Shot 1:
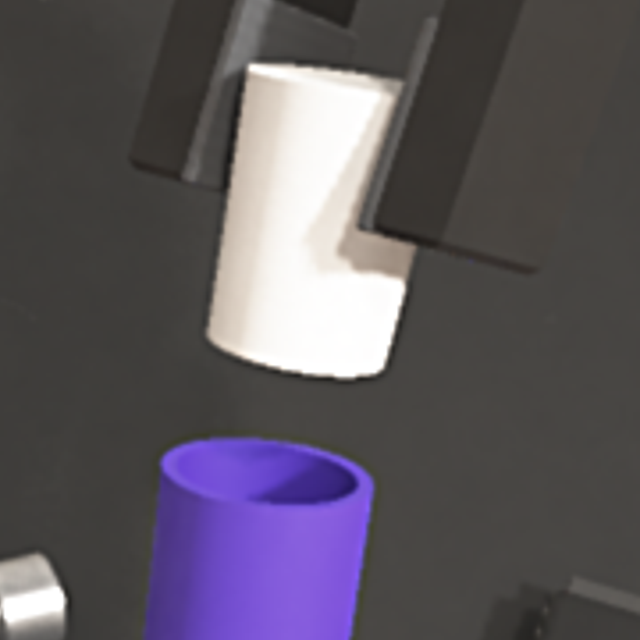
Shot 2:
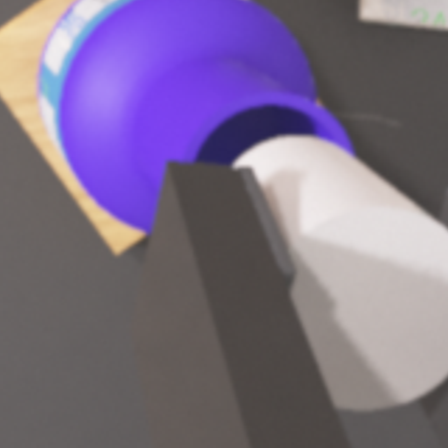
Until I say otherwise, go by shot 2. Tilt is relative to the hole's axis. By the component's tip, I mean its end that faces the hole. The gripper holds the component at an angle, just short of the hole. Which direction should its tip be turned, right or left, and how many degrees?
Left, 3 degrees

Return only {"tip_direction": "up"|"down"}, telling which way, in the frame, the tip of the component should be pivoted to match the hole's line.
{"tip_direction": "down"}

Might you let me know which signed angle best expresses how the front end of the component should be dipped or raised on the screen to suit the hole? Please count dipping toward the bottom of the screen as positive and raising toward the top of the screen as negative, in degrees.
+3°

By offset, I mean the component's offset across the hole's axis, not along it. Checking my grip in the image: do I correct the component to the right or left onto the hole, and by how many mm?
Right, 1.5 mm

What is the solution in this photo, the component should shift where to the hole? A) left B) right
B
